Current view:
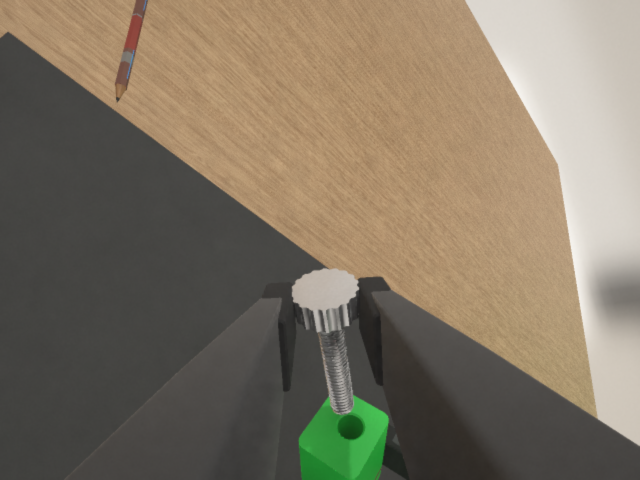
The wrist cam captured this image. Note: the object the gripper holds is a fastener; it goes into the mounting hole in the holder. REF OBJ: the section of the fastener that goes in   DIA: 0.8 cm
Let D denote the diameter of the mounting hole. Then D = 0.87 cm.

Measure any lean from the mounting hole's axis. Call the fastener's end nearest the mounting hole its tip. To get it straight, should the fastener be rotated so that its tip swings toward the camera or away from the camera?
Away from the camera

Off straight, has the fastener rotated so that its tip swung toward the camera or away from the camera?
Toward the camera

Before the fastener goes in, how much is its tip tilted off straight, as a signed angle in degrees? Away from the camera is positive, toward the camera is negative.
-5°

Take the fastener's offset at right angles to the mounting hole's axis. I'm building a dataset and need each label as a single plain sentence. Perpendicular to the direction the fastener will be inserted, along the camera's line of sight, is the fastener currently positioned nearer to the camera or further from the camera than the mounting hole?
It is positioned further from the camera.

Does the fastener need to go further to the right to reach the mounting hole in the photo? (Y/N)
Y

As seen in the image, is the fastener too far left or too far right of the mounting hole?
Too far left

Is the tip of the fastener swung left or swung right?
It's swung right.

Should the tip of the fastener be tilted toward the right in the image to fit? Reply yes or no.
no
